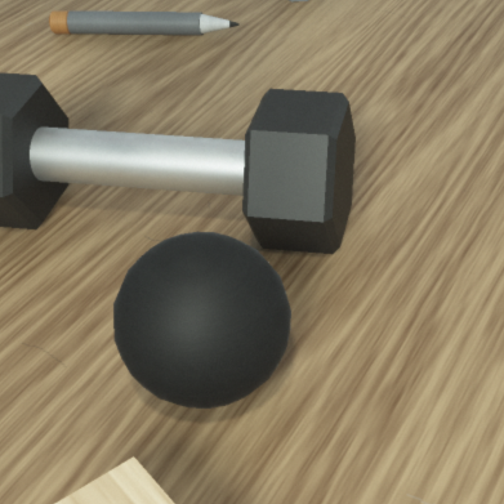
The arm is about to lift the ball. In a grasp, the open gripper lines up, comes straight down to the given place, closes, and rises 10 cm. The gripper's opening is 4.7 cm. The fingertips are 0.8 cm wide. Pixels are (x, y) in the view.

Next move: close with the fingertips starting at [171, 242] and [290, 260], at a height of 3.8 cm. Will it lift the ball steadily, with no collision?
No.
